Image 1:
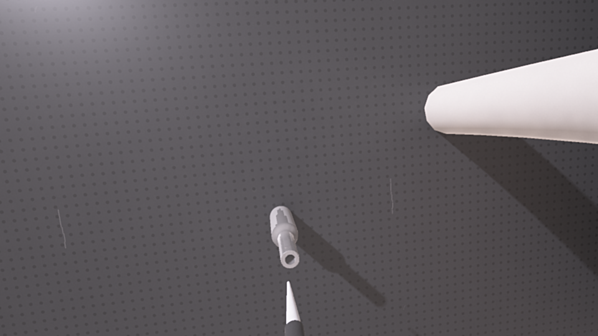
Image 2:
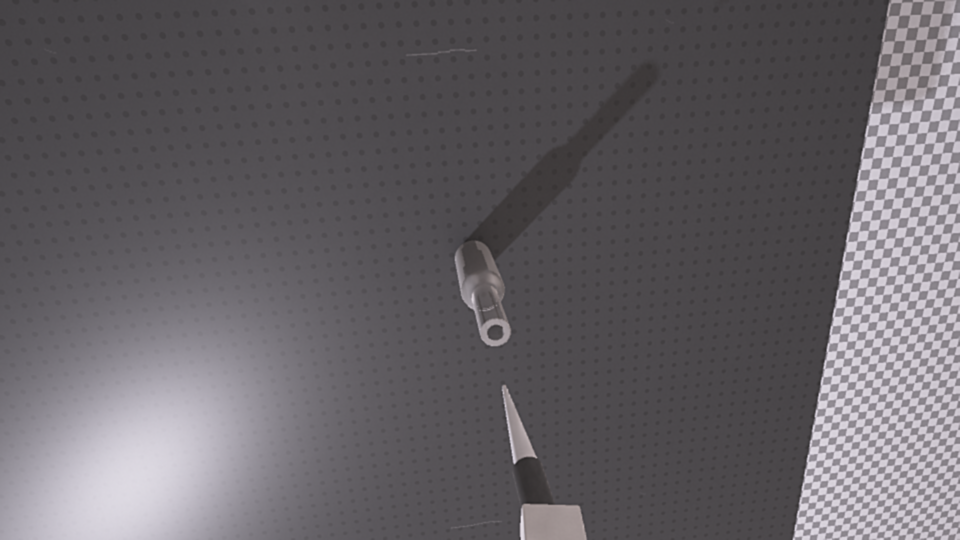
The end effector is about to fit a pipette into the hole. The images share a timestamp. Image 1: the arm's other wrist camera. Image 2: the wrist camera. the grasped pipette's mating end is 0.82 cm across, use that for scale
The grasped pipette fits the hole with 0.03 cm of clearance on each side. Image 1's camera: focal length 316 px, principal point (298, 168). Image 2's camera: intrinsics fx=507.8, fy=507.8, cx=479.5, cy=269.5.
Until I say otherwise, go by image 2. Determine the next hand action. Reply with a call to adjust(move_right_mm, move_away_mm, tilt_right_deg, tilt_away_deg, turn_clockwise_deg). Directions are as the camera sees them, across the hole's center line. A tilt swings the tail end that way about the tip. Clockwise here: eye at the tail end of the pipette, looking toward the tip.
adjust(3.1, -4.3, 0, -1, 0)
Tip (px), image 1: (288, 282)
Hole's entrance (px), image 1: (290, 259)
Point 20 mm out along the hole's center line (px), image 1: (292, 270)
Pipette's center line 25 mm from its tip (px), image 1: (291, 302)
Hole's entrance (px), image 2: (495, 332)
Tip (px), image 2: (504, 386)
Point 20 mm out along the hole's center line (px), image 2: (501, 351)
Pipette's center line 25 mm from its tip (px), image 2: (514, 423)
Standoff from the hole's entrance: 4.3 cm
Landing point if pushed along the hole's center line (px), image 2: (491, 341)
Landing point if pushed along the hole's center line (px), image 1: (284, 257)
